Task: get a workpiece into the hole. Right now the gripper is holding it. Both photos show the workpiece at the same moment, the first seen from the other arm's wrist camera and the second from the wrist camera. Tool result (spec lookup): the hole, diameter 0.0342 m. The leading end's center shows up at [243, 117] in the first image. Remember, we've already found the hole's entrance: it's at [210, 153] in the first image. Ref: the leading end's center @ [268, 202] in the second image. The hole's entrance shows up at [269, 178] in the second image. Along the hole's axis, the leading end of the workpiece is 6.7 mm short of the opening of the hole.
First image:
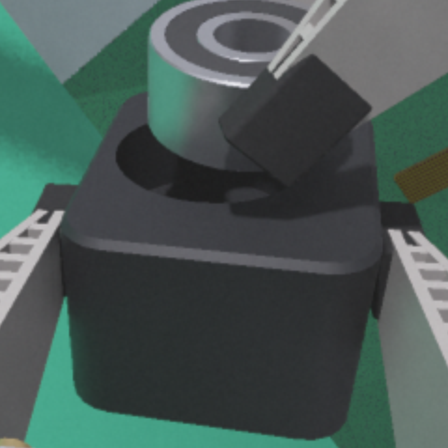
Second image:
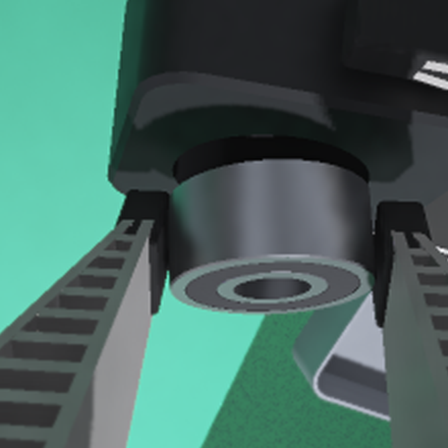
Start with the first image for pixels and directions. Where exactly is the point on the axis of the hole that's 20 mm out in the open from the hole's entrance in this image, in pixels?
[216, 43]

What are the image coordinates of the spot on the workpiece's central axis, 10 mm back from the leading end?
[249, 64]

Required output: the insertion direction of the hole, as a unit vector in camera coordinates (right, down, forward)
[0.02, 0.80, 0.60]

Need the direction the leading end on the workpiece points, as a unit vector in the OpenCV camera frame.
[0.00, 0.74, 0.67]

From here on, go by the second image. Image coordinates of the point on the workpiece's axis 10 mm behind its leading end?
[270, 259]

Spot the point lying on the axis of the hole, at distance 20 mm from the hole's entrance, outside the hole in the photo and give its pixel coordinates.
[263, 288]

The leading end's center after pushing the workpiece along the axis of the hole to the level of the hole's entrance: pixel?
[270, 165]

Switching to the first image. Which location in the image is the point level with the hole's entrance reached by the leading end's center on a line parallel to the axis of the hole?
[240, 152]

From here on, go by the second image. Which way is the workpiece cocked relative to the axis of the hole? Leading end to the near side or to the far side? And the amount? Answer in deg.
Far side, 1°

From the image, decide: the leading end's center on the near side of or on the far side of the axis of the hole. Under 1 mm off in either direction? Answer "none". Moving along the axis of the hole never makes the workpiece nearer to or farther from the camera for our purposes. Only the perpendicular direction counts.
Near side

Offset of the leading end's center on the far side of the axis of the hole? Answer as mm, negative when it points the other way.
-5.4

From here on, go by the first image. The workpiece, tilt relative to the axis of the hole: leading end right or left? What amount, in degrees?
Left, 2°

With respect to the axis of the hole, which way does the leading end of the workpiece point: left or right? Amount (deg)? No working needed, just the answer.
Left, 2°
